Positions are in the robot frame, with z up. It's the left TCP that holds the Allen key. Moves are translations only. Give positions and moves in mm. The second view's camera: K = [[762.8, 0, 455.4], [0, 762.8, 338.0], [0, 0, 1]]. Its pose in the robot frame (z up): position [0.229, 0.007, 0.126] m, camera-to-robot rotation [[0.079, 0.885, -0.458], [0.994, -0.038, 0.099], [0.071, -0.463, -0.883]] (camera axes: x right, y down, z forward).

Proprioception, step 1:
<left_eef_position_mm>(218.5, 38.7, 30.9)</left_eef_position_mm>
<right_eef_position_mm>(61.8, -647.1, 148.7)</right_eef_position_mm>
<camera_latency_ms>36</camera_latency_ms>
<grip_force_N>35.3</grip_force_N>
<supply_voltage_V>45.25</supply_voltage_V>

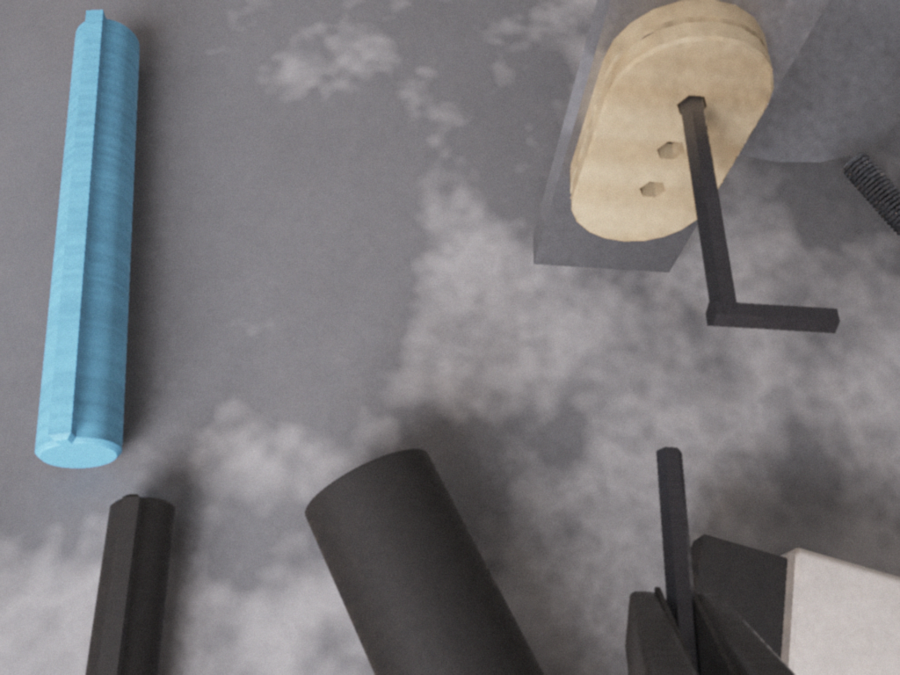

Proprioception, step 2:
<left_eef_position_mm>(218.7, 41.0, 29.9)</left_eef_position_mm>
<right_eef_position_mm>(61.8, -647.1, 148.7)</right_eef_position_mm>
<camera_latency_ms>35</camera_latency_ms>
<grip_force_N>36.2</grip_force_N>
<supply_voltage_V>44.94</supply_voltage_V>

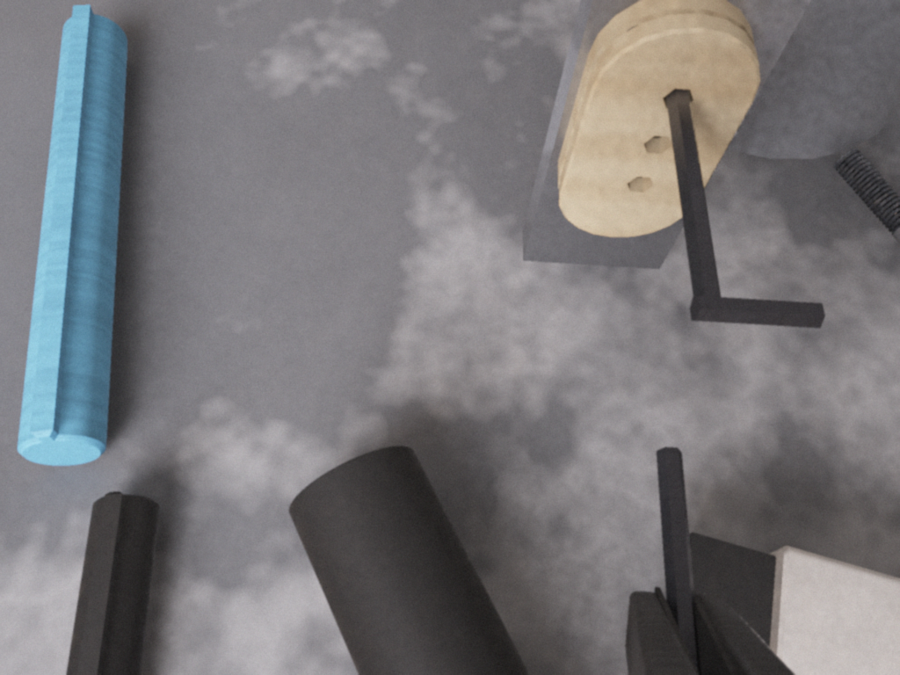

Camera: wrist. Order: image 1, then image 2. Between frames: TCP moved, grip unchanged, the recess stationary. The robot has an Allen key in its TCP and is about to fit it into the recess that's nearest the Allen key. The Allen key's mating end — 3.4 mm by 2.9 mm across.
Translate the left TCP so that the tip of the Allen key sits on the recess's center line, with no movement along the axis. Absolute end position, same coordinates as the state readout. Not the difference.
(218.7, 41.0, 29.9)
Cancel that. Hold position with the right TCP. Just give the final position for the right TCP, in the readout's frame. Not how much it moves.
(61.8, -647.1, 148.7)
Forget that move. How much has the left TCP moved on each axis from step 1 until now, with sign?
(0.2, 2.3, -1.0)
